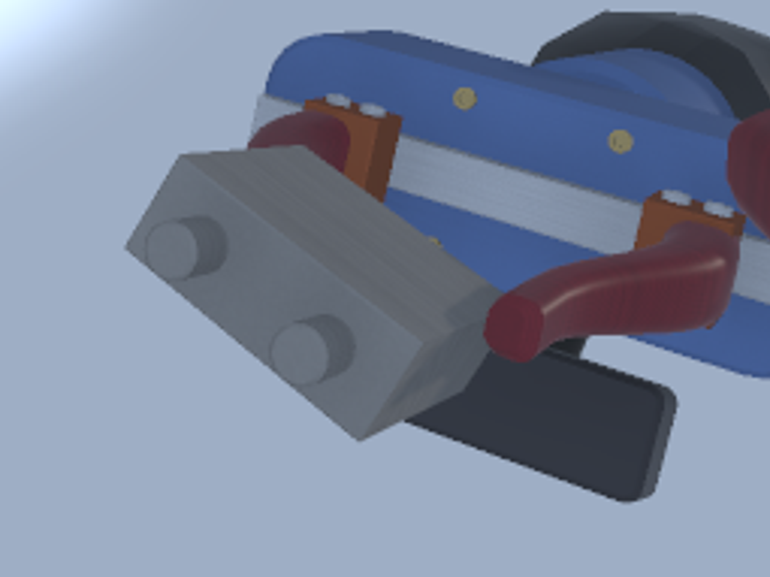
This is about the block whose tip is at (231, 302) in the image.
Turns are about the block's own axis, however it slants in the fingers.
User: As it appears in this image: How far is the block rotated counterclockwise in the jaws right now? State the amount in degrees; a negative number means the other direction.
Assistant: -19
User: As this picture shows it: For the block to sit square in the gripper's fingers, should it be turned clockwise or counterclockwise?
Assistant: counterclockwise
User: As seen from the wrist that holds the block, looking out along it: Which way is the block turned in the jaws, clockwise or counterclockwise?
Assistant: counterclockwise
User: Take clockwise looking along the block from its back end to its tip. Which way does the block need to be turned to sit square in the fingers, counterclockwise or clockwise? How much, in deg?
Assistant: 19° clockwise
